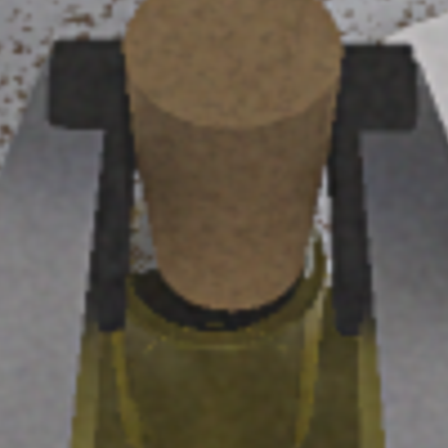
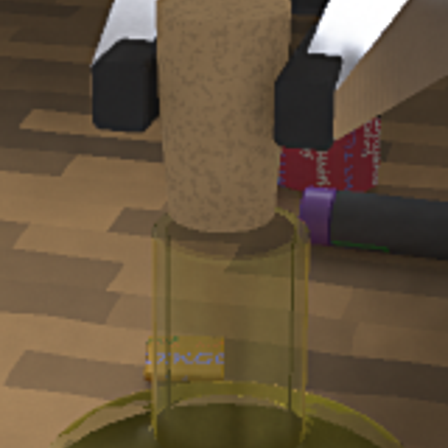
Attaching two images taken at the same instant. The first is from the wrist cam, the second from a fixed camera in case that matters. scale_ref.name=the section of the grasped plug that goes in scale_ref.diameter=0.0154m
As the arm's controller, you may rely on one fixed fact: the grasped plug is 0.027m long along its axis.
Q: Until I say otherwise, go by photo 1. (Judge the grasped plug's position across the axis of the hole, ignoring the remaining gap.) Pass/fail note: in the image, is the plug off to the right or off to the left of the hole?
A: Off to the right
